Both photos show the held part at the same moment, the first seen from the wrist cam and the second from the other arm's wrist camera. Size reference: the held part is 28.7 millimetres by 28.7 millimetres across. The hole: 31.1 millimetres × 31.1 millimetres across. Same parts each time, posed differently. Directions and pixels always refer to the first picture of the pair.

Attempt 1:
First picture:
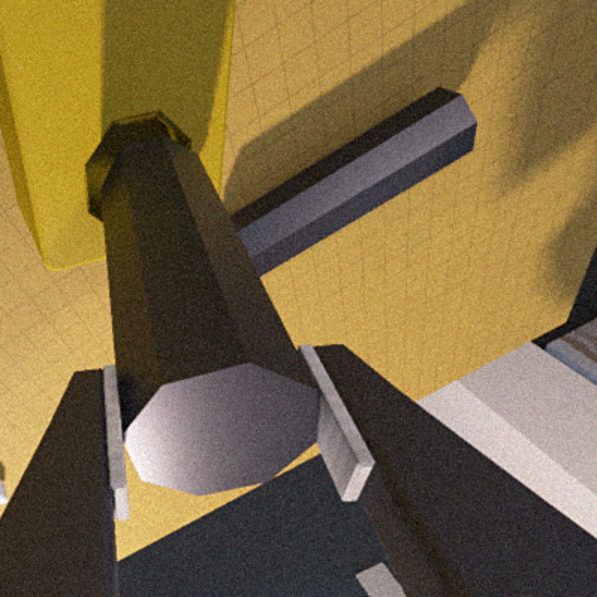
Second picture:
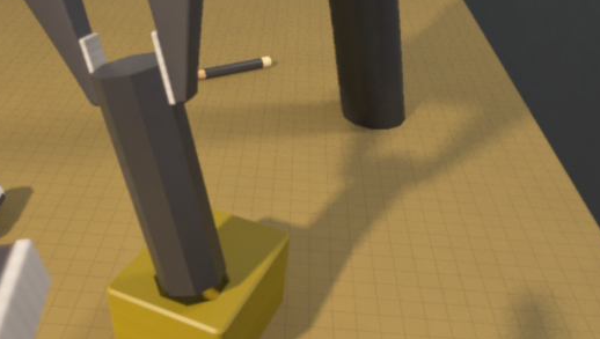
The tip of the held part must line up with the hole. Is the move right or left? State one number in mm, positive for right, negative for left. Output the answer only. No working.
-3

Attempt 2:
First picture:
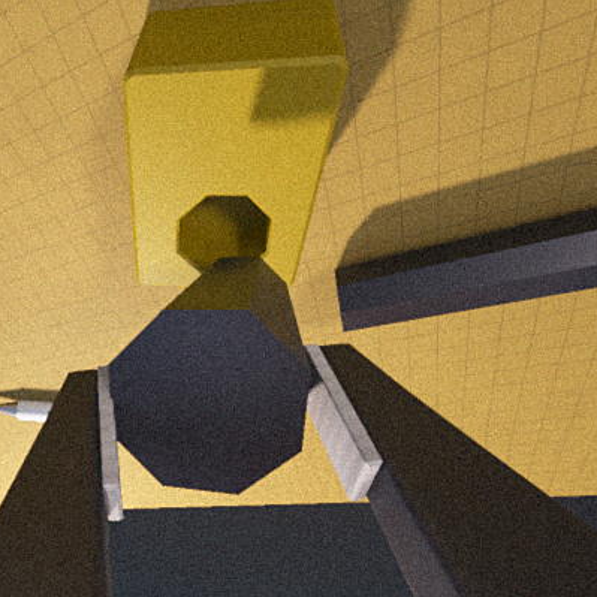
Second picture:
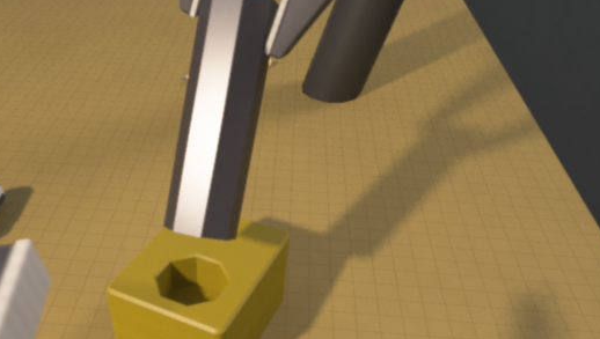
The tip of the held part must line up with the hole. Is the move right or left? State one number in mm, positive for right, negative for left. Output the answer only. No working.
-6

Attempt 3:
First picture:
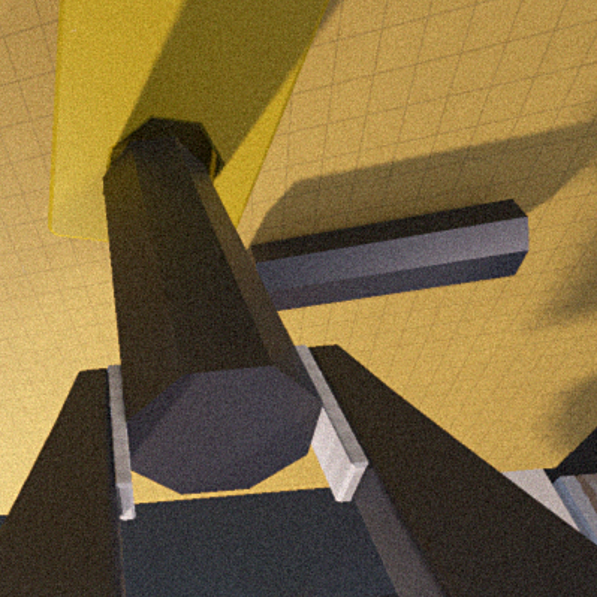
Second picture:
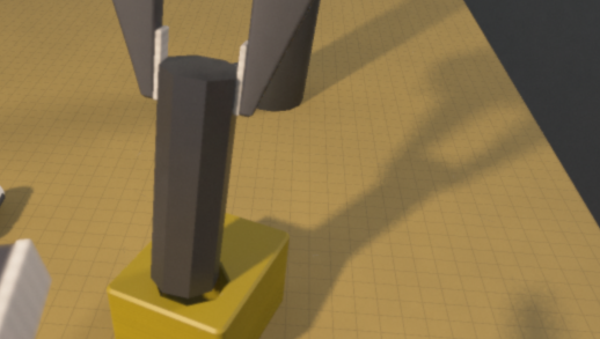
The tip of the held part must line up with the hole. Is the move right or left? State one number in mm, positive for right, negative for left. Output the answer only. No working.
3

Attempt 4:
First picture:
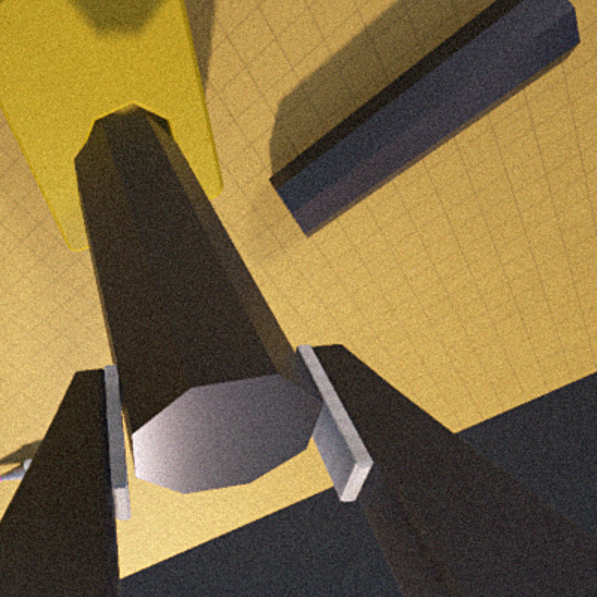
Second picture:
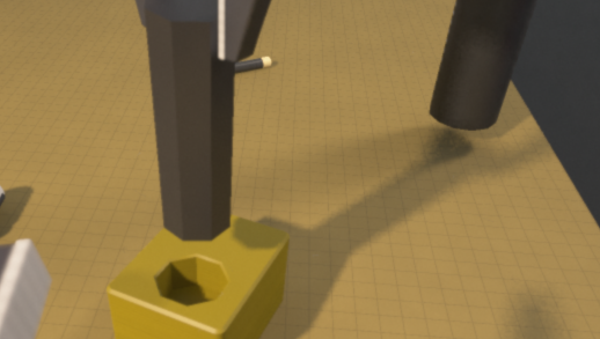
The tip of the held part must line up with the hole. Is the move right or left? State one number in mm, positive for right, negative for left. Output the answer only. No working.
2
